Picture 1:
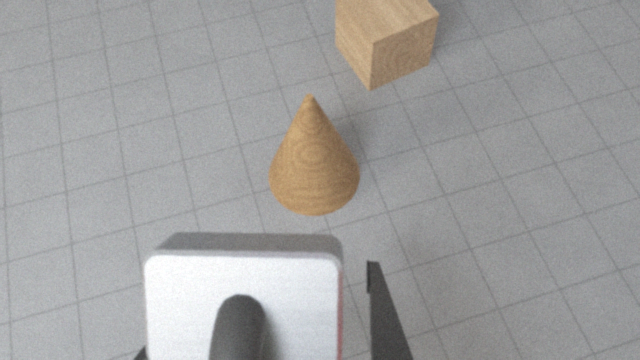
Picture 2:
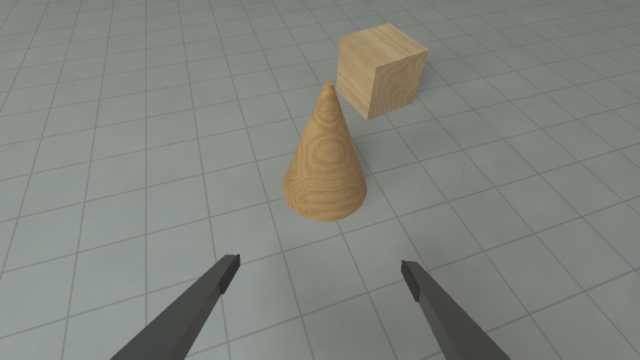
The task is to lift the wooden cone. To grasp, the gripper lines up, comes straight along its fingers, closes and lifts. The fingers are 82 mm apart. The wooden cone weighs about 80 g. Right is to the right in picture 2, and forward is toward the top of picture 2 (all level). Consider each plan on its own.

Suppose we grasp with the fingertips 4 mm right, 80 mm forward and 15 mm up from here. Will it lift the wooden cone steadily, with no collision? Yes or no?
No

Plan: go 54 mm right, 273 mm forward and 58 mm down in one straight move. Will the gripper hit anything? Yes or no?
Yes

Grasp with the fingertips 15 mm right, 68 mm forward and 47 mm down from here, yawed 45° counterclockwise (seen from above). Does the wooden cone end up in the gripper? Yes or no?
No

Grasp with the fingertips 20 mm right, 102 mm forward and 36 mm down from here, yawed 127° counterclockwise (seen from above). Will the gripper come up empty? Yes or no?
Yes

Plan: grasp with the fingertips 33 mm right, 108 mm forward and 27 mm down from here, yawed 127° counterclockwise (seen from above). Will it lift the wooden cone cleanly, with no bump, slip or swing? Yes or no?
No

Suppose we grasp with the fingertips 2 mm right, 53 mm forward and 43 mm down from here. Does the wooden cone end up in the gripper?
No

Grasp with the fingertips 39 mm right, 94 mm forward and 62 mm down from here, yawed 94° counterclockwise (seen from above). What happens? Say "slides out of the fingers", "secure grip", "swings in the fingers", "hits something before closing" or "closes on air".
hits something before closing

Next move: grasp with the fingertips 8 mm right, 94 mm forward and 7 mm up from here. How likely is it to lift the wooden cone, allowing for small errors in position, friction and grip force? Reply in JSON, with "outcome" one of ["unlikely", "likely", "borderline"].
{"outcome": "likely"}

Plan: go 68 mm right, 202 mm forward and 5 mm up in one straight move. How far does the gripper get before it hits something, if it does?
About 91 mm

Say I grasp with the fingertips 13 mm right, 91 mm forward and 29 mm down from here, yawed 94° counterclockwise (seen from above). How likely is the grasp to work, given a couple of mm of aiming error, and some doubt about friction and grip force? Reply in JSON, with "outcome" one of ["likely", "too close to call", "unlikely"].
{"outcome": "too close to call"}
